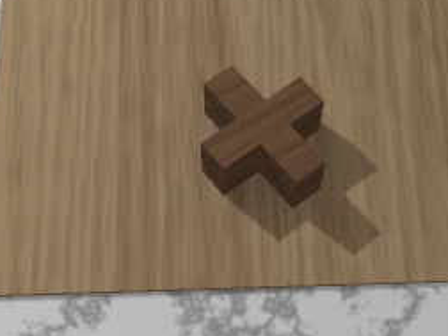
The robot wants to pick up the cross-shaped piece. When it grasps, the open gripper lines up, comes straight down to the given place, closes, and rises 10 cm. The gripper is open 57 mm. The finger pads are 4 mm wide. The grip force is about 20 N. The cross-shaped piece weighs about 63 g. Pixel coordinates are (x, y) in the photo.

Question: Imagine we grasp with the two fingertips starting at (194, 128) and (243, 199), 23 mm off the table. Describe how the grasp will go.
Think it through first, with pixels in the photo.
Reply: Way in: clear.
The fingers overlap it by 10 mm from their tips.
Width at the pads: 22 mm
Once gripped, the pads press on it about 5° from head-on.
Weight: about 63 g
Center of mass: (262, 136), 35 mm horizontally from the middle of where it's gripped
The pads can hold that.
Answer: It's held firmly, and lifts cleanly.
